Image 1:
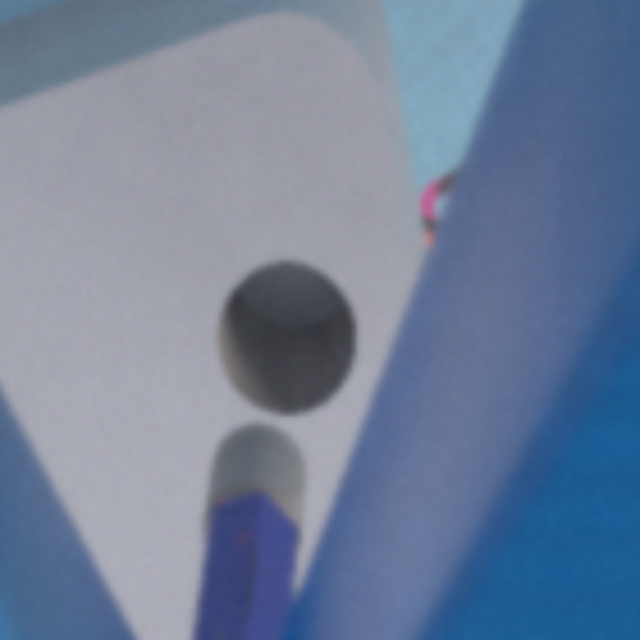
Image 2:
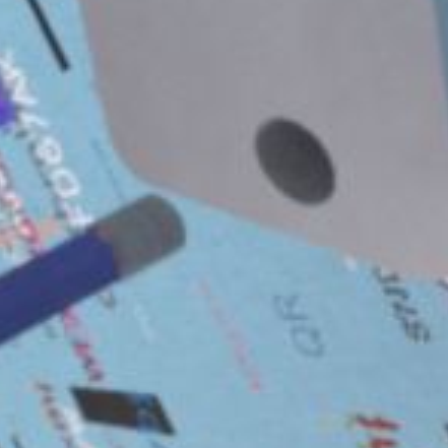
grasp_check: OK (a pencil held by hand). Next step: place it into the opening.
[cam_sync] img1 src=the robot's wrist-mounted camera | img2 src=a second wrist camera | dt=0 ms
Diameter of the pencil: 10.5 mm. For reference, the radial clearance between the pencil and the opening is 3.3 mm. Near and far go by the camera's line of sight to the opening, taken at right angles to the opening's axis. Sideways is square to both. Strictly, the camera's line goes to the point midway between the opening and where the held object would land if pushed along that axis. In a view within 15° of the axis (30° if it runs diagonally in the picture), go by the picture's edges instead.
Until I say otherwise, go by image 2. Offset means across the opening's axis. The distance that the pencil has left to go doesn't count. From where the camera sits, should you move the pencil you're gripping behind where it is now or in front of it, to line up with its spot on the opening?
Behind
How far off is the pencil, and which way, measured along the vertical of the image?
1.5 mm toward the top
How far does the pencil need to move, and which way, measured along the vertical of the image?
1.5 mm toward the bottom
